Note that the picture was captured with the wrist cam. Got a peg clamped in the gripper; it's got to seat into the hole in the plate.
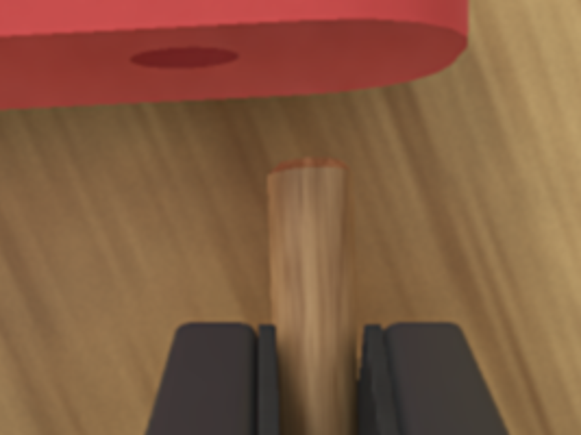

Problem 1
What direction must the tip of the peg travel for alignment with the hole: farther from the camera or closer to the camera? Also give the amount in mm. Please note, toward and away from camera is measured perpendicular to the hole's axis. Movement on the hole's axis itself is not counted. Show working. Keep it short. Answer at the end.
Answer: Tip at (310, 163), hole at (184, 58)
Gap along the axis ≈ 10.2 mm
Pushed straight in, it lands at (307, 51)
Its miss has a component of 1.7 px closer to the camera
Scale that way ≈ 2.05 px/mm
Offset = 1.7 / 2.05 = 0.8 mm
Answer: Farther, 0.8 mm
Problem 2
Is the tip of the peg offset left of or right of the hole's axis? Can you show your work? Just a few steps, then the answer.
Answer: Tip at (310, 163), hole at (184, 58)
Gap along the axis ≈ 10.2 mm
Pushed straight in, it lands at (307, 51)
Its miss has a component of 122.6 px right
Scale that way ≈ 10.52 px/mm
Offset = 122.6 / 10.52 = 11.7 mm
Answer: Right
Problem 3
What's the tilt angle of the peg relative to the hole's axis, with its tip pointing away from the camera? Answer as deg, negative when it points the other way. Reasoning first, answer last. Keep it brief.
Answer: If it were straight, the peg would be seen about 85° from end-on
It's seen about 80° from end-on
Its back end leans 85 - 80 = 5° closer to the camera, so its tip points farther from the camera
Answer: 5
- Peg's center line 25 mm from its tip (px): (316, 420)
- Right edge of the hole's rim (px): (239, 56)
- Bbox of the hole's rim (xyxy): [129, 47, 238, 68]
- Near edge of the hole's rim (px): (180, 47)
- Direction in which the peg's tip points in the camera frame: [-0.03, -0.99, -0.13]
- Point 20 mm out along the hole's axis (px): (196, 271)
